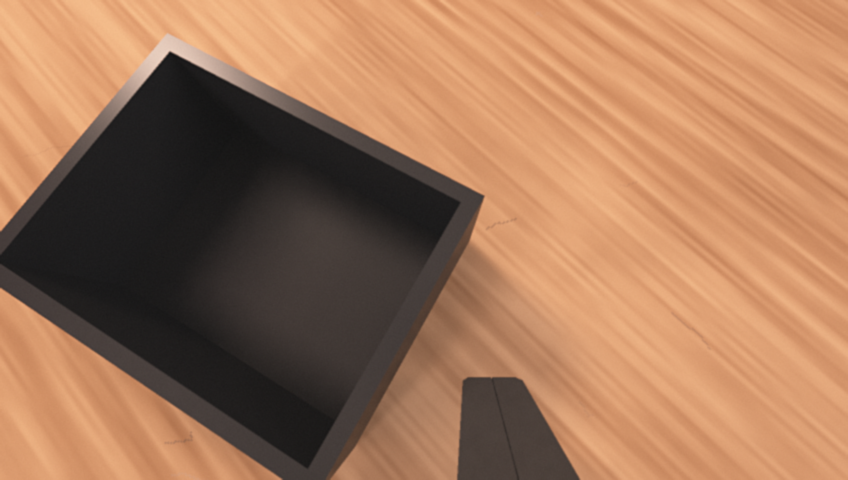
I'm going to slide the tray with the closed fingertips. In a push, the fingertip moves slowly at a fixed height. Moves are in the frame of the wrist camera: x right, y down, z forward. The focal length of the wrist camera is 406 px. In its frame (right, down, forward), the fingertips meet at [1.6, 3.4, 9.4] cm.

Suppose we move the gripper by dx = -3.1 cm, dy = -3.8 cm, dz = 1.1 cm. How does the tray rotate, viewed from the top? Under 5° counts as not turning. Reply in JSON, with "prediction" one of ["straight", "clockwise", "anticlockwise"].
{"prediction": "anticlockwise"}
